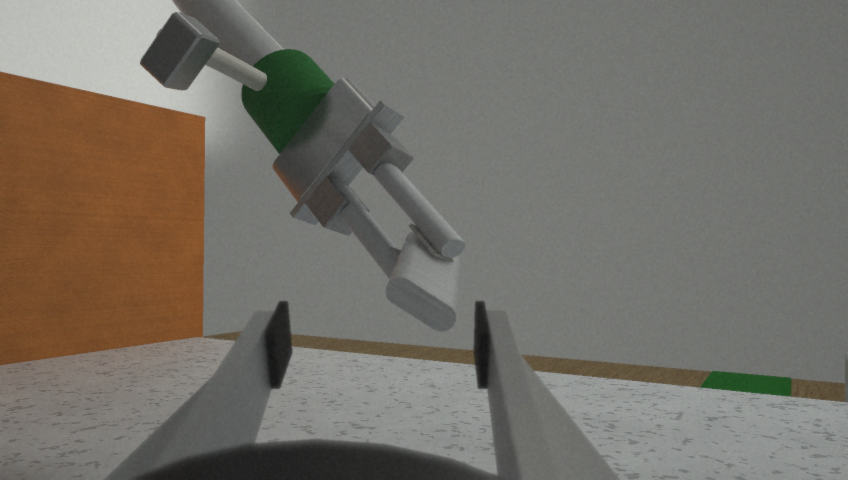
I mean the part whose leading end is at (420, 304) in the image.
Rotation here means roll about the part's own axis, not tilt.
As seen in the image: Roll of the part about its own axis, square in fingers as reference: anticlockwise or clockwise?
Anticlockwise

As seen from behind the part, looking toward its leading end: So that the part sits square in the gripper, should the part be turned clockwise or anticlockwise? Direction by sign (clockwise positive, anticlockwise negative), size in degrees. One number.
-7

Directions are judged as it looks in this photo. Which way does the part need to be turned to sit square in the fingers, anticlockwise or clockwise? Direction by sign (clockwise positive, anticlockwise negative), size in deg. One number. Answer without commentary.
+7
